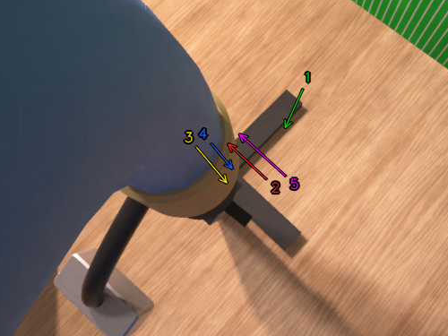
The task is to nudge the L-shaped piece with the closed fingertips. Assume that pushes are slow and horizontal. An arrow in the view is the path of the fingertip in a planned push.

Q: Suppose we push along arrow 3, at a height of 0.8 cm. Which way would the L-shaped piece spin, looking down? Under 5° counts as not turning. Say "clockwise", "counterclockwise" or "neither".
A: counterclockwise
